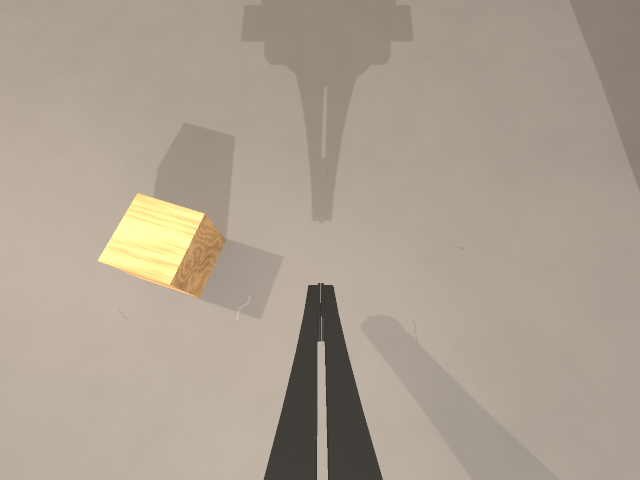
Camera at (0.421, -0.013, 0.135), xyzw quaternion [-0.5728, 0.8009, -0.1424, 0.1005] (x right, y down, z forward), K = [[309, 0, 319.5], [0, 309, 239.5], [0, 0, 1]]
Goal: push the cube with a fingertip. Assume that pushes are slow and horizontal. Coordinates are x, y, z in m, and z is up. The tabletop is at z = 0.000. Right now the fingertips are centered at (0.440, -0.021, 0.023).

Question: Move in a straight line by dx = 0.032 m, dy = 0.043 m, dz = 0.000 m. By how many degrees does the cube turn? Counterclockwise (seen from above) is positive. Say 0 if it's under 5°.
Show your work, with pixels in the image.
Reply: The push goes from (320, 292) to (186, 250).
In the image, it goes mostly left.
The center of mass is at (170, 248). Projected to the push's height, it's at (159, 241).
The push's line passes through the center of mass.
Pushing left, through the center of mass, slides it with almost no turn.
Answer: 0

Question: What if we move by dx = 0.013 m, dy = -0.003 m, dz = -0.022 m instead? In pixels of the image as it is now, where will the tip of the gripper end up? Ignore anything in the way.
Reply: (316, 271)
